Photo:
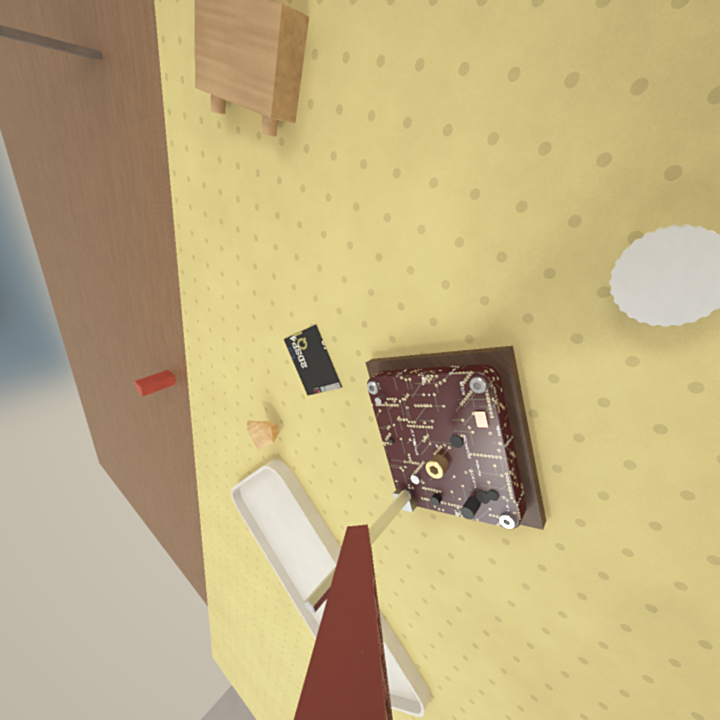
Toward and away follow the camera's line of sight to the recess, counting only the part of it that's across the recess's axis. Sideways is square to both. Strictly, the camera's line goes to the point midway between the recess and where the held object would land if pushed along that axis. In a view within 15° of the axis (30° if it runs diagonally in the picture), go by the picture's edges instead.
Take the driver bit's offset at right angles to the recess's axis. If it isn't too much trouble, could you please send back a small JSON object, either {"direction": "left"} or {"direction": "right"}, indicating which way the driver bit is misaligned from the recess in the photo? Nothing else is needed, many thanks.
{"direction": "left"}
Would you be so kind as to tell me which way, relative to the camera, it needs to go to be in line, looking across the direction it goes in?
Away from the camera
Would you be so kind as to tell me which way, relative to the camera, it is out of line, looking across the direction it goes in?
Toward the camera
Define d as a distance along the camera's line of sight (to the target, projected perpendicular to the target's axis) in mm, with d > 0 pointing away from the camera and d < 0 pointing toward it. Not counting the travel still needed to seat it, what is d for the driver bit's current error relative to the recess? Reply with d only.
-2.9
